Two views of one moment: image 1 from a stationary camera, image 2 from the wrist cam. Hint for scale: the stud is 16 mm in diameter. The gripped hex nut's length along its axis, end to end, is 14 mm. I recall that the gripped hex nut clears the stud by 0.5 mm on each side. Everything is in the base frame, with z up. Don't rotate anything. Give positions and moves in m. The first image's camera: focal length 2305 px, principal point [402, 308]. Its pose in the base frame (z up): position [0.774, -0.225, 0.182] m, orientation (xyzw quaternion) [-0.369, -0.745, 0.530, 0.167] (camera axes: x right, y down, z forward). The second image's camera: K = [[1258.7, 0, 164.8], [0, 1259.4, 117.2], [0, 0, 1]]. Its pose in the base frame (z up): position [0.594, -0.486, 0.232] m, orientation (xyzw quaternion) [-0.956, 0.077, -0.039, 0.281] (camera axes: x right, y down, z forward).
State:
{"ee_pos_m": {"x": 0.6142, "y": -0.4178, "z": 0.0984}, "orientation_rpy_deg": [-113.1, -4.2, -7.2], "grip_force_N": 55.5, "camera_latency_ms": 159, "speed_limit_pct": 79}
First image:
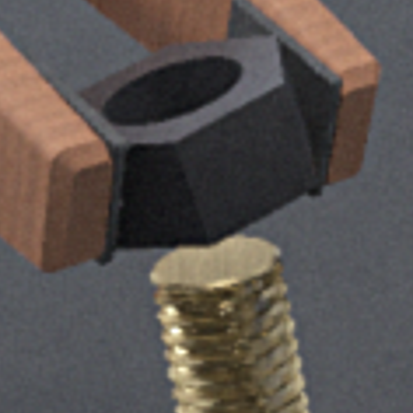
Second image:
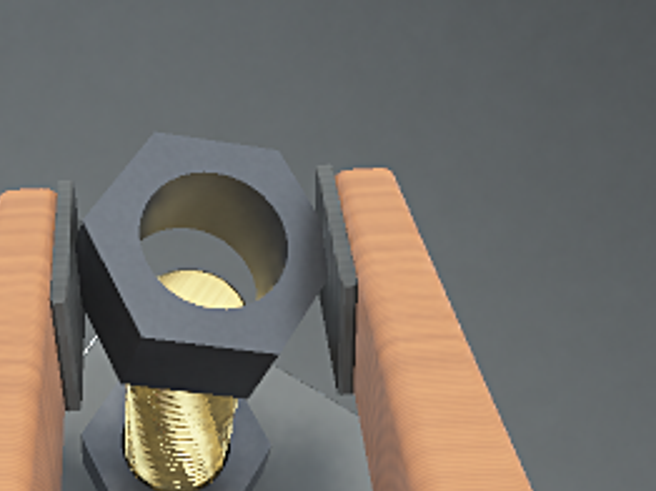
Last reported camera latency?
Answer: 159 ms
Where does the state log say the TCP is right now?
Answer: {"x": 0.6142, "y": -0.4178, "z": 0.0984}
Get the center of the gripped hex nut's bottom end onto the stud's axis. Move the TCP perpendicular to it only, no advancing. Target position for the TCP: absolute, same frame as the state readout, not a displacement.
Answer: {"x": 0.6147, "y": -0.4183, "z": 0.0984}
